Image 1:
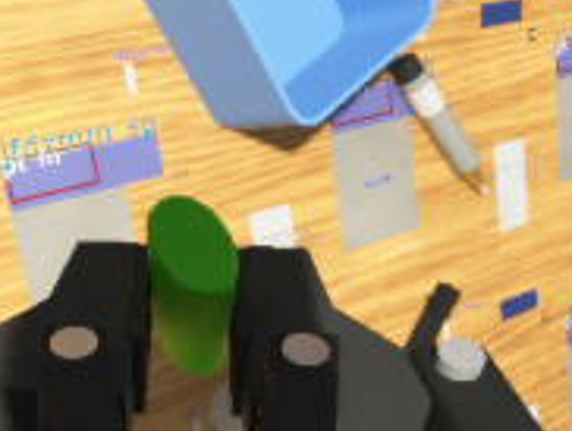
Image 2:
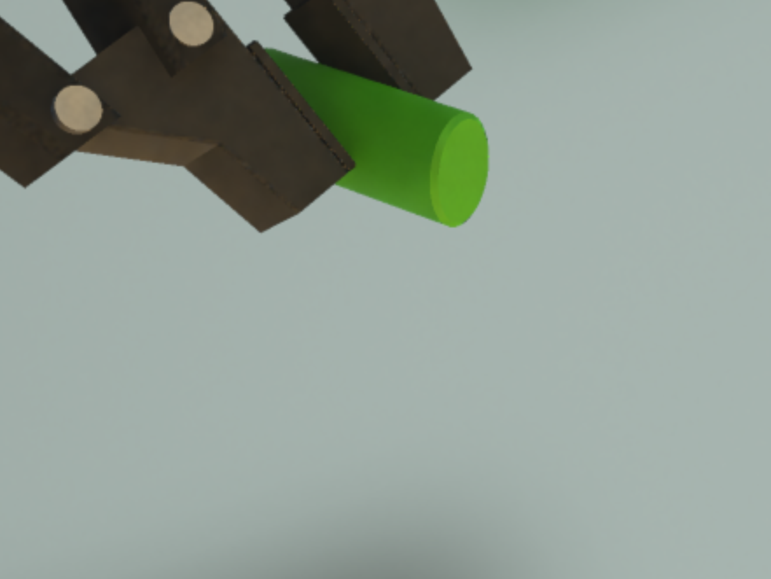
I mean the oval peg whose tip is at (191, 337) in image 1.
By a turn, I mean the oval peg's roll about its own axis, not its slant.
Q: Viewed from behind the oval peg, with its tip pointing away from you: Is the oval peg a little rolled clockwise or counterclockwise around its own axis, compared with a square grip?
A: Counterclockwise
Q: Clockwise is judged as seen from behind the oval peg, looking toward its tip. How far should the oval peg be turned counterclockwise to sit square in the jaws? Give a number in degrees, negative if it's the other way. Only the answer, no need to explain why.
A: -31
